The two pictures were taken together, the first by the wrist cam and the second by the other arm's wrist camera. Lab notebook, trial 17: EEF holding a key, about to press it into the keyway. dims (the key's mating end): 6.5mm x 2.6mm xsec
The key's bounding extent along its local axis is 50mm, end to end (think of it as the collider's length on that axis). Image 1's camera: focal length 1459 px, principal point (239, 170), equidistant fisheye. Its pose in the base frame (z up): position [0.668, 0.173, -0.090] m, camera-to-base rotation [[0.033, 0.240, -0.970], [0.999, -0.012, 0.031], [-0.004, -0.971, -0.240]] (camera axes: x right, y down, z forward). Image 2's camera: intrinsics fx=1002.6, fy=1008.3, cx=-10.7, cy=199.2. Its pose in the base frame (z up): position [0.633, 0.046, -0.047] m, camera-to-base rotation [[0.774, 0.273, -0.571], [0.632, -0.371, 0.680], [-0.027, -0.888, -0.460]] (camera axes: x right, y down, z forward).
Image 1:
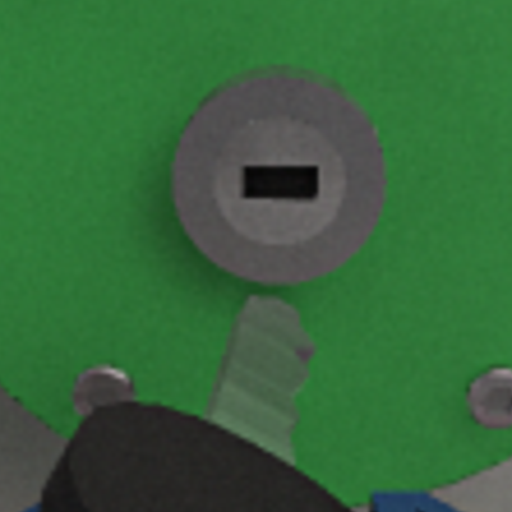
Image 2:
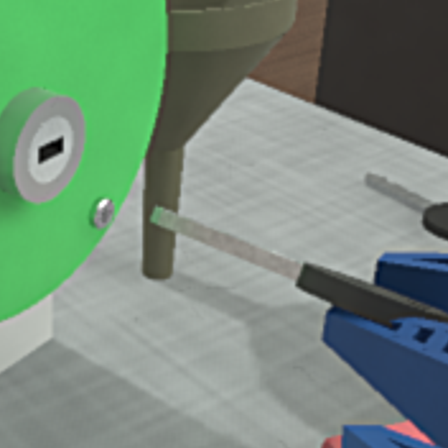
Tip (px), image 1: (279, 317)
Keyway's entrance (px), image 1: (279, 182)
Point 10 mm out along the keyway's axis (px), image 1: (277, 210)
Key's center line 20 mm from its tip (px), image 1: (257, 412)
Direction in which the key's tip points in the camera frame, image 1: [0.10, -0.23, 0.97]
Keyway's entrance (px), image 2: (50, 149)
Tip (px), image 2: (155, 214)
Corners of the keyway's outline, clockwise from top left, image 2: (38, 147), (63, 135), (63, 152), (38, 164)
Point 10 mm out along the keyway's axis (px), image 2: (94, 165)
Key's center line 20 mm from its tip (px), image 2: (256, 254)
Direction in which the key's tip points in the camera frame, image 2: [-0.69, -0.31, 0.66]
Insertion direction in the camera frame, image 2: [-0.73, -0.30, 0.62]
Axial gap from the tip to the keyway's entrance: 23.2 mm
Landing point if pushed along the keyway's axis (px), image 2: (52, 175)
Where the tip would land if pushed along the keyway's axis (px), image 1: (282, 235)

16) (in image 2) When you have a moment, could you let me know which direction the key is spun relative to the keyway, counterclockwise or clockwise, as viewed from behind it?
Clockwise

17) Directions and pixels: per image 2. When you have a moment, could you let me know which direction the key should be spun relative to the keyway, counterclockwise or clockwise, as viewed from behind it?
Counterclockwise

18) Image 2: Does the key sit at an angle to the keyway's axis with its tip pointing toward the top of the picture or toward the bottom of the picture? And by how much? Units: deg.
1 degree up

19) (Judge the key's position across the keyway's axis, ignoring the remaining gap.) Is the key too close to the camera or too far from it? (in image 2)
Too far

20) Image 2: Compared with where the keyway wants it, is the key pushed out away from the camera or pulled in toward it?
Pushed out

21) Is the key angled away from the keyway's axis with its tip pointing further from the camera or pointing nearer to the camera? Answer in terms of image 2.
Further

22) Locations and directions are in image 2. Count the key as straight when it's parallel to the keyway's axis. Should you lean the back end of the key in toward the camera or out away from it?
away

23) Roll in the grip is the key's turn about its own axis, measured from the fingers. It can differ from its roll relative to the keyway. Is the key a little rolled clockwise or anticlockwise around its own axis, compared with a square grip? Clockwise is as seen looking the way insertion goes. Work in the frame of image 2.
Clockwise

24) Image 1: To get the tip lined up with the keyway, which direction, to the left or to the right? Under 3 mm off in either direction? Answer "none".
none
